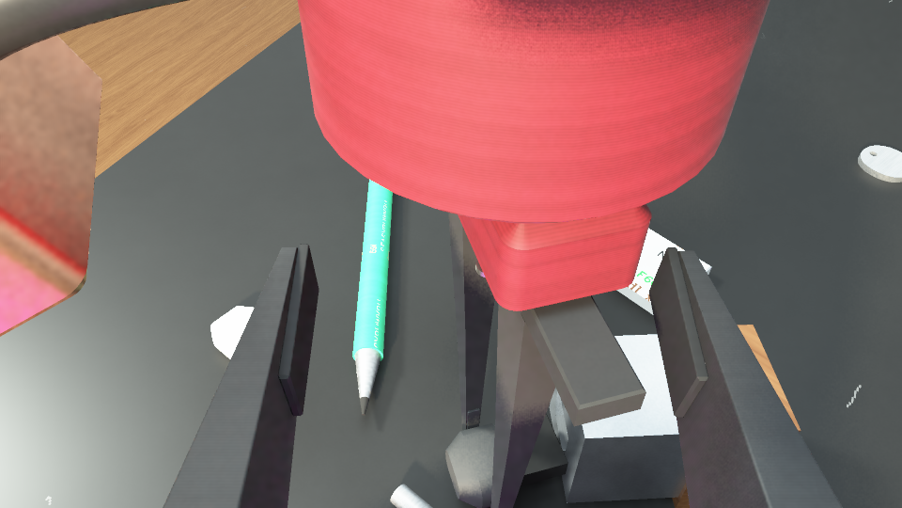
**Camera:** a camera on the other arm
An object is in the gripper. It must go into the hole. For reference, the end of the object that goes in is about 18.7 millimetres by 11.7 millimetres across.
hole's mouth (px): [561, 422]
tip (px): [555, 446]
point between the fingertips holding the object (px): [483, 477]
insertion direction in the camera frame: [1.00, -0.03, 0.06]
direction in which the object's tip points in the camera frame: [0.96, -0.19, 0.21]
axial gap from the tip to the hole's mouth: 2 mm
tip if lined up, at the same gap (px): [554, 422]
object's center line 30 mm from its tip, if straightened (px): [464, 451]
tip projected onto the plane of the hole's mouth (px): [561, 446]

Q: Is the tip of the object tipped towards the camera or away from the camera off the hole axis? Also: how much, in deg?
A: away, 6°

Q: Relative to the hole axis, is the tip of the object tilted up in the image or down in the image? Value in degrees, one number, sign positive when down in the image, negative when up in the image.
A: -11

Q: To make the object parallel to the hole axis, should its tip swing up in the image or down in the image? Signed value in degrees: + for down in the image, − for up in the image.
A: 11
